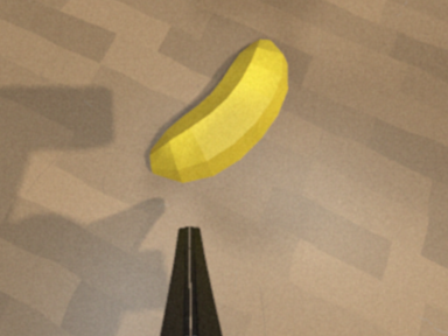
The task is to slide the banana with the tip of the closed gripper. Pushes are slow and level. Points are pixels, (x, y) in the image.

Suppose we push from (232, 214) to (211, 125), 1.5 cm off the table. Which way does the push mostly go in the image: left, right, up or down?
up

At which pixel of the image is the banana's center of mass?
(230, 111)

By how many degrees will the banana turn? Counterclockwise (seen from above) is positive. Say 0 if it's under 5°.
-20
